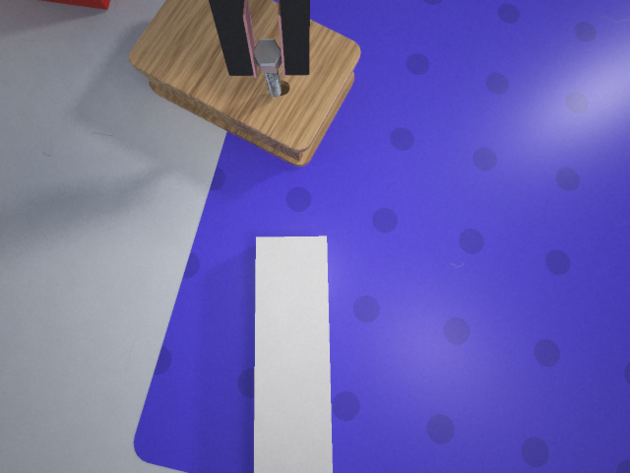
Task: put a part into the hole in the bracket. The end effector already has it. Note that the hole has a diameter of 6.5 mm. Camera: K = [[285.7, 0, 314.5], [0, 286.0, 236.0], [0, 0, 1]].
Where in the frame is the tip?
[275, 91]

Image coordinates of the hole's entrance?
[281, 87]

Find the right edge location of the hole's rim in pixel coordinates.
[289, 86]

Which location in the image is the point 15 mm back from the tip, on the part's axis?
[271, 71]

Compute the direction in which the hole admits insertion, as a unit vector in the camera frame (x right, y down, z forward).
[-0.03, 0.14, 0.99]

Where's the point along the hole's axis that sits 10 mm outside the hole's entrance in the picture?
[279, 70]

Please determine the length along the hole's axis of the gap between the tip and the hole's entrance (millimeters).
2.1 mm

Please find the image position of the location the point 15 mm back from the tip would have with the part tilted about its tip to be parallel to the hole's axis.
[270, 62]

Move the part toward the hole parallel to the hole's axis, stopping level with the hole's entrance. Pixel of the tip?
[275, 94]

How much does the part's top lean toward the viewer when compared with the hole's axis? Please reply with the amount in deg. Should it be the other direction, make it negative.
11

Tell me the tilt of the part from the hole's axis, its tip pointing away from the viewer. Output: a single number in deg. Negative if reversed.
11

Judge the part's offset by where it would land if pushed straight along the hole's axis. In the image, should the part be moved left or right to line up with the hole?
Right

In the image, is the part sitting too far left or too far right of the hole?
Left

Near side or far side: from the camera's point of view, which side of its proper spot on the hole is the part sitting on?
Near side

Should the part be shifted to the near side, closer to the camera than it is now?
No
